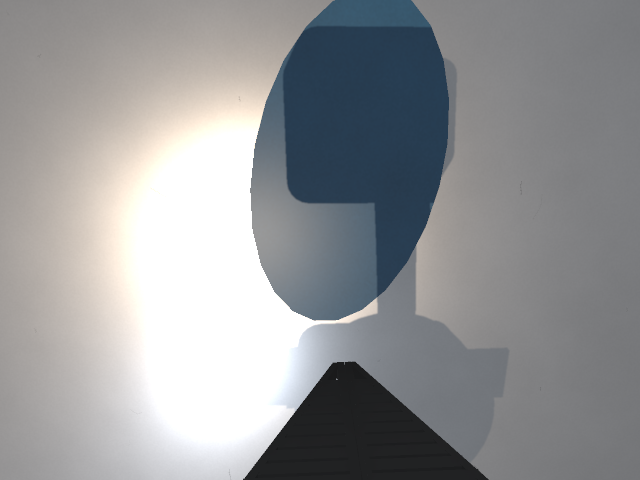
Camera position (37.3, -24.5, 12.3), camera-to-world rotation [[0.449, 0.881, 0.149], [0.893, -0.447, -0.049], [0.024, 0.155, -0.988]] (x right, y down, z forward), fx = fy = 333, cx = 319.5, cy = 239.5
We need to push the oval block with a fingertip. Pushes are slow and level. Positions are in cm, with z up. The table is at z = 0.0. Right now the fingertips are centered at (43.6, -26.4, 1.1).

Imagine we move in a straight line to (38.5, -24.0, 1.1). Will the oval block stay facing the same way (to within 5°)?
Yes.

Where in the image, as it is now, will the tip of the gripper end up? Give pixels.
(339, 212)

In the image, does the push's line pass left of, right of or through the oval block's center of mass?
Through it

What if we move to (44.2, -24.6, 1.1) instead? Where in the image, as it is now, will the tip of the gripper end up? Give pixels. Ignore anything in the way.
(393, 359)

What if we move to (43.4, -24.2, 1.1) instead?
(395, 336)
